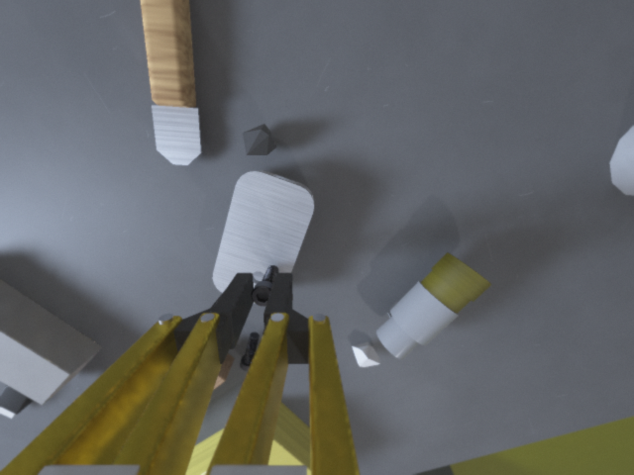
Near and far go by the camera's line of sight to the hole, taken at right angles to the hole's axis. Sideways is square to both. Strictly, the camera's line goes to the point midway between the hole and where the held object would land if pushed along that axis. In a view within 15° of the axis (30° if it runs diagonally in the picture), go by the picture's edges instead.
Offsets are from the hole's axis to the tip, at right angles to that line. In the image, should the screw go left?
Yes
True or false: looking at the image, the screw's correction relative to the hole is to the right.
False
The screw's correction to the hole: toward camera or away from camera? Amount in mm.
Away from camera, 9.1 mm.
